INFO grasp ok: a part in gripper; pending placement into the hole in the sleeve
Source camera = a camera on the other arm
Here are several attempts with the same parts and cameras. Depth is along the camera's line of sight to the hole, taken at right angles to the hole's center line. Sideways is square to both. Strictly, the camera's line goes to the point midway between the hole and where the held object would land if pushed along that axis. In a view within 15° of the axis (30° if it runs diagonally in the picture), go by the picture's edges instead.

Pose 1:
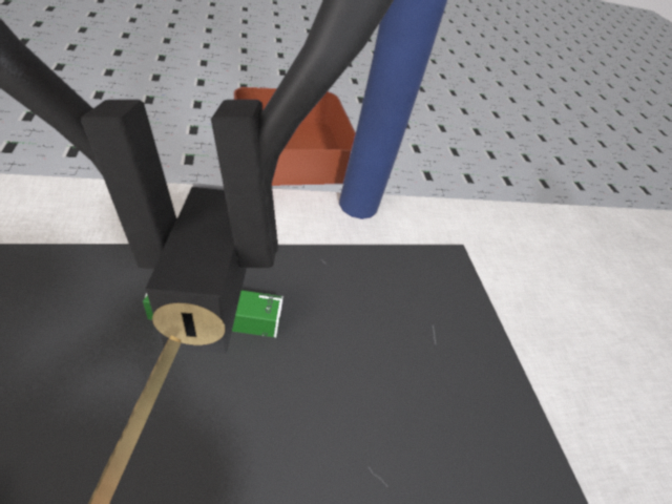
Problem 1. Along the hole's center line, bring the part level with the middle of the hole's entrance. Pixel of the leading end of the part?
(181, 318)

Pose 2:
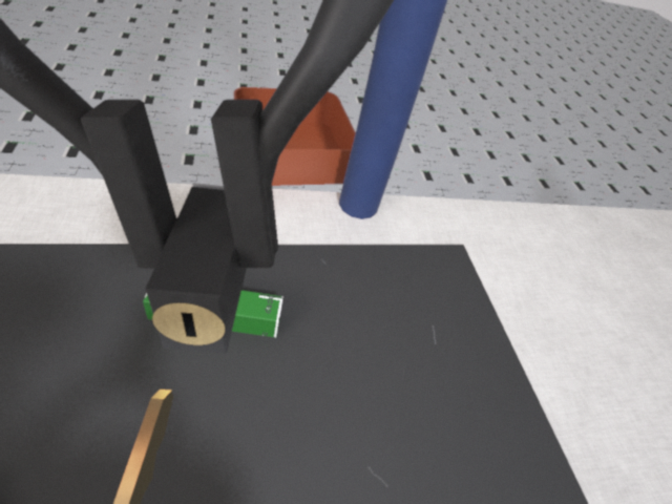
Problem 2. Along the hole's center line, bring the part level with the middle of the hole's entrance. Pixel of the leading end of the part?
(189, 325)

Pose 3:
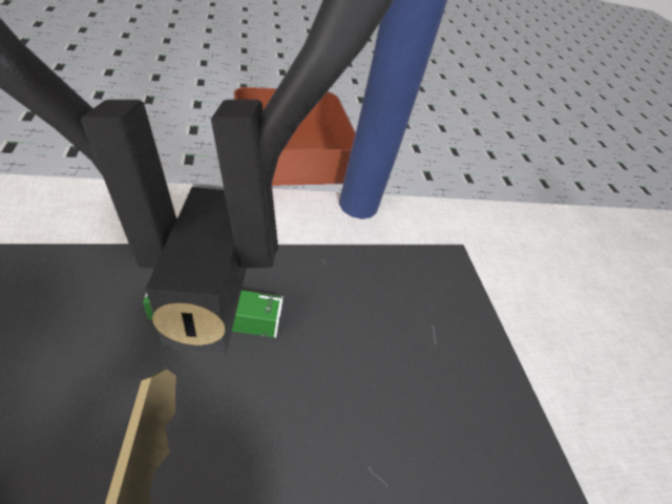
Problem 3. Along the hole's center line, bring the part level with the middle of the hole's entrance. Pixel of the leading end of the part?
(184, 320)

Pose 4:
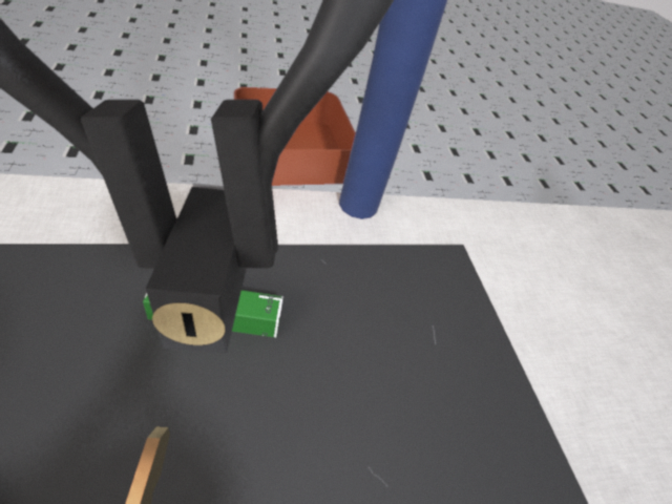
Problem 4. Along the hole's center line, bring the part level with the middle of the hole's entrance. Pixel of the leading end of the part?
(192, 338)

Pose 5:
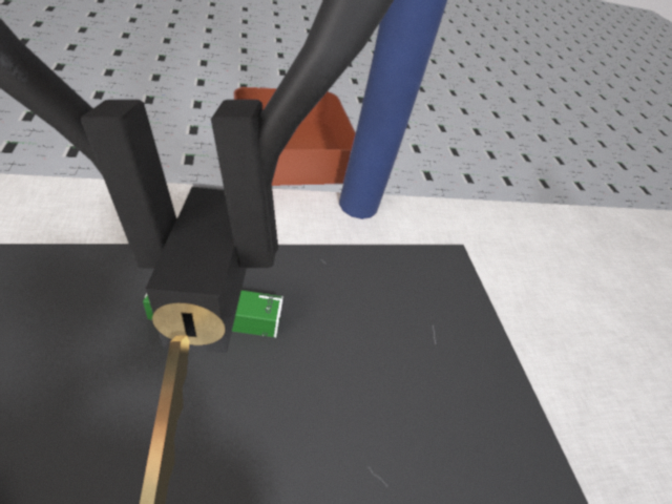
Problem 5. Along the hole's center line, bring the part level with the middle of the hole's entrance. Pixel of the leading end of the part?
(186, 329)

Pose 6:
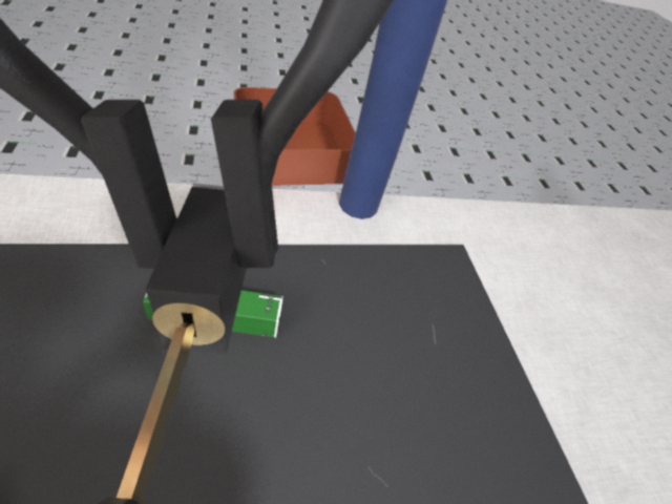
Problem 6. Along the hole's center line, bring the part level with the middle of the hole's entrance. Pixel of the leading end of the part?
(189, 325)

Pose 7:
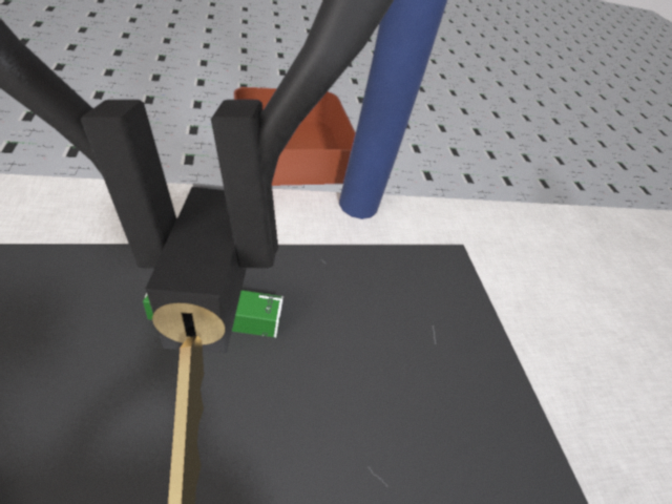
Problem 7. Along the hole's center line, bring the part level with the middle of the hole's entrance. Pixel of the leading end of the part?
(199, 324)

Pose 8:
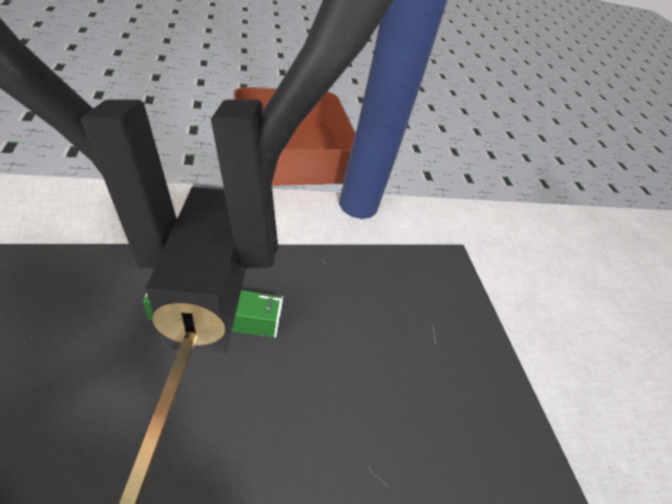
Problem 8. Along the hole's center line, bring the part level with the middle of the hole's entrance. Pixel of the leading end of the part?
(194, 328)
